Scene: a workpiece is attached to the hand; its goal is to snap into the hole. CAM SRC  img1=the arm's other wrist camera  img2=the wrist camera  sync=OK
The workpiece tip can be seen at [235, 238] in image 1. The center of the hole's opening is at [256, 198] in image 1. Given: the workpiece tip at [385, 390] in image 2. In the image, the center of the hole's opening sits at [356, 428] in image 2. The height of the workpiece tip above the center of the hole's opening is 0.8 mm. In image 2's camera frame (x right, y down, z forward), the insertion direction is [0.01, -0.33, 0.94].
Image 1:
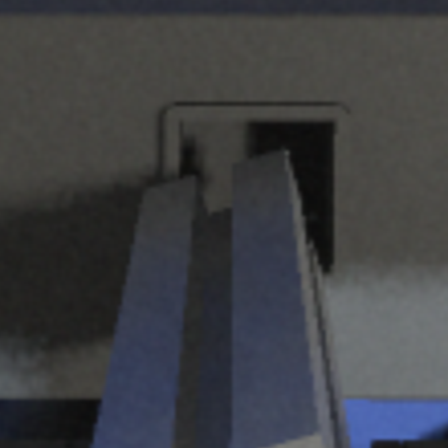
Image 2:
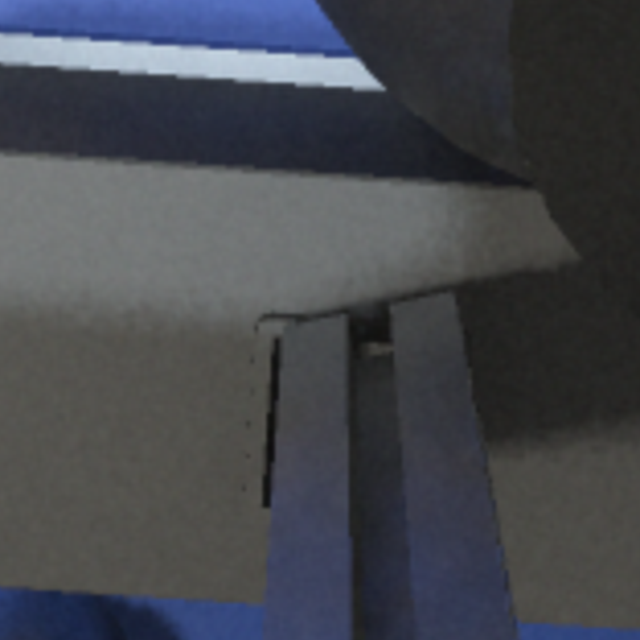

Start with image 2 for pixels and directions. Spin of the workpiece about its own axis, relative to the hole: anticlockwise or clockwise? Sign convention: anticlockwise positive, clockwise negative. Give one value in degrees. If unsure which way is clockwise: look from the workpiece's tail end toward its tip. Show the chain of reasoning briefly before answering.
Across its tip, its midline runs from [301, 407] to [470, 372]
Matched to the hole, that would run from [299, 384] to [471, 395]
So it's rolled about 16° anticlockwise
Answer: 16

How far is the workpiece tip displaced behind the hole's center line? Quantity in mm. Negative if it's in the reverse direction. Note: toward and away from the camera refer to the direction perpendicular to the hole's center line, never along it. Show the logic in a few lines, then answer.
Tip at [385, 390], hole at [356, 428]
Gap along the axis ≈ 0.8 mm
Pushed straight in, it lands at [385, 386]
Its miss has a component of 40.6 px toward the viewer
Scale that way ≈ 10.83 px/mm
Offset = 40.6 / 10.83 = 3.7 mm
Answer: -3.7

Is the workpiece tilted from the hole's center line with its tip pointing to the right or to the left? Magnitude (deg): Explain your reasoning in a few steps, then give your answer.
Tip at [385, 390]
30 mm back along its center line: [394, 521]
If it were straight, that would be at [394, 521]
The difference has a component of 0.0 px to the right
At about 13.35 px/mm, that's 0.0 / 13.35 = 0.0 mm
Its tail end leans asin(0.0 / 30) = 0° that way
Answer: 0°

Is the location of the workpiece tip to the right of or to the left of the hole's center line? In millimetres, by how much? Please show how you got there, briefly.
Tip at [385, 390], hole at [356, 428]
Gap along the axis ≈ 0.8 mm
Pushed straight in, it lands at [385, 386]
Its miss has a component of 30.6 px to the right
Scale that way ≈ 11.42 px/mm
Offset = 30.6 / 11.42 = 2.7 mm
Answer: Right, 2.7 mm
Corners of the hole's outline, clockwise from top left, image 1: [179, 120], [335, 121], [332, 274], [180, 273]
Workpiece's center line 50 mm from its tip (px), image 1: [235, 360]
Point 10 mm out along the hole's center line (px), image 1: [257, 217]
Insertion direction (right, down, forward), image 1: [0.00, -0.32, 0.95]
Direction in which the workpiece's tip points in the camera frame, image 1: [0.00, -0.32, 0.95]
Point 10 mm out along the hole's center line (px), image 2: [358, 469]
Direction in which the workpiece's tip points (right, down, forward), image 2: [0.01, -0.33, 0.94]
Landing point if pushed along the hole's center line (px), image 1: [235, 237]

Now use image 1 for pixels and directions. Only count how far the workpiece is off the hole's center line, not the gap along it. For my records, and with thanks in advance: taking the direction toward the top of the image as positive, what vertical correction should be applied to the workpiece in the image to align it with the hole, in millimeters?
+4.0 mm

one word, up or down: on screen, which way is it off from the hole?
down
